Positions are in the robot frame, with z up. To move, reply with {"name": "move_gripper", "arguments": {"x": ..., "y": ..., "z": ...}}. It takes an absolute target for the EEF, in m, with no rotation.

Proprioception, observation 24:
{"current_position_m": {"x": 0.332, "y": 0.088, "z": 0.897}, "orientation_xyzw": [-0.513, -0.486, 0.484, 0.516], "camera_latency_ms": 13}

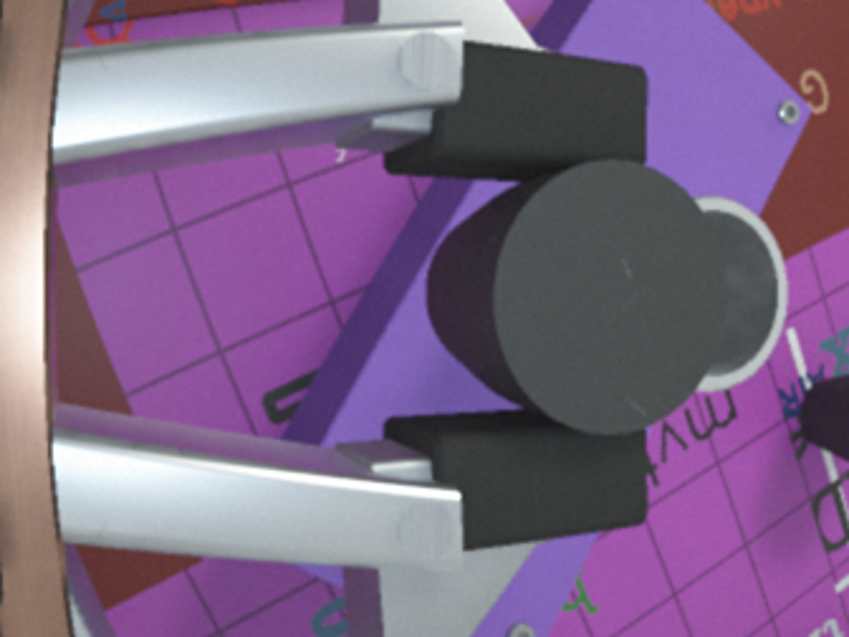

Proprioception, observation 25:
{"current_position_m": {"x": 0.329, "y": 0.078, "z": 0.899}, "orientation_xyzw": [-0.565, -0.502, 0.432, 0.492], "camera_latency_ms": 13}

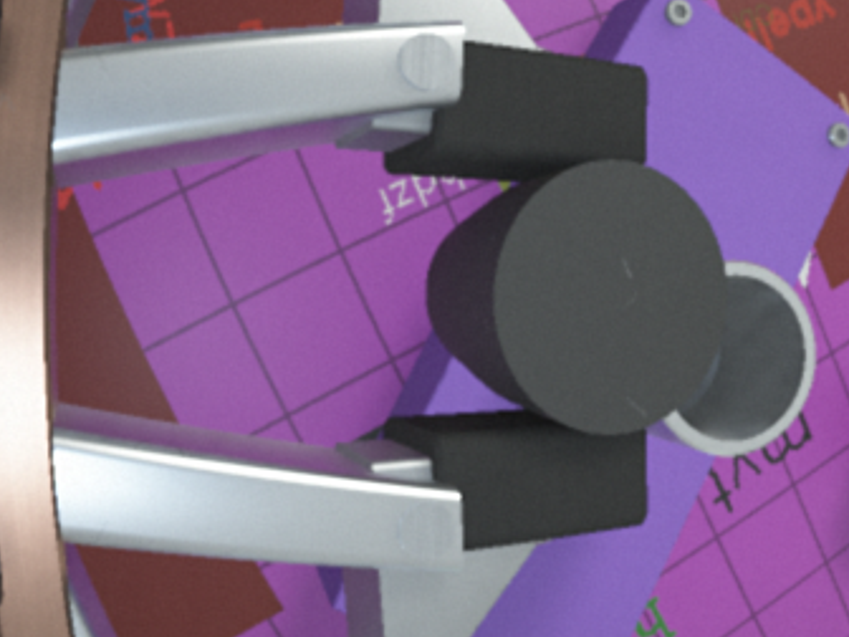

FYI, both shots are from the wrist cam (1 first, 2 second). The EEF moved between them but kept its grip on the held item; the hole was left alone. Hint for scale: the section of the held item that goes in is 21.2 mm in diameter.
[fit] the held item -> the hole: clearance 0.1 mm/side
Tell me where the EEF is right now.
{"x": 0.329, "y": 0.078, "z": 0.899}

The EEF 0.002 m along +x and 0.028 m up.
{"name": "move_gripper", "arguments": {"x": 0.331, "y": 0.078, "z": 0.927}}

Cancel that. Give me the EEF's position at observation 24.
{"x": 0.332, "y": 0.088, "z": 0.897}
